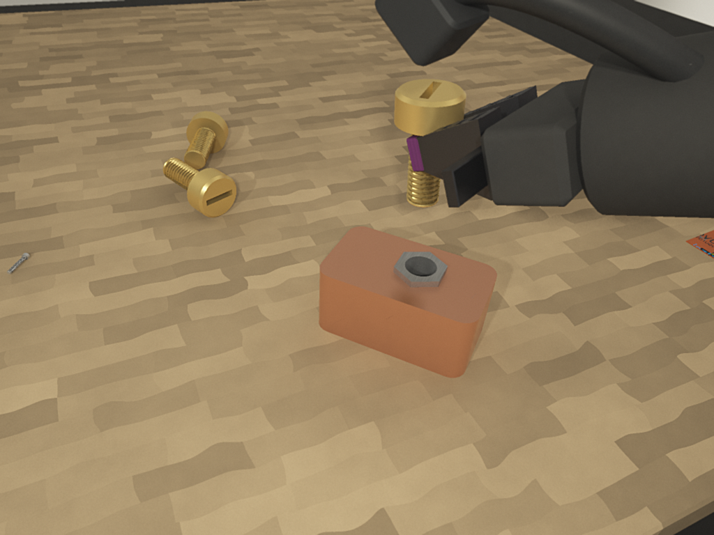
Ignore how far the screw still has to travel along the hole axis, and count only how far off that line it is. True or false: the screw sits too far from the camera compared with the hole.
True
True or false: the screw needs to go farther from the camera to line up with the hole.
False
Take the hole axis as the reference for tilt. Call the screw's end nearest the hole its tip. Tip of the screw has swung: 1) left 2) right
2
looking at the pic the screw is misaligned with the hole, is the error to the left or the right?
to the left
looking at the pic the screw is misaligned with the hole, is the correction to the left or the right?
to the right
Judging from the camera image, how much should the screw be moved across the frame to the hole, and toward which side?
5.6 mm toward the right
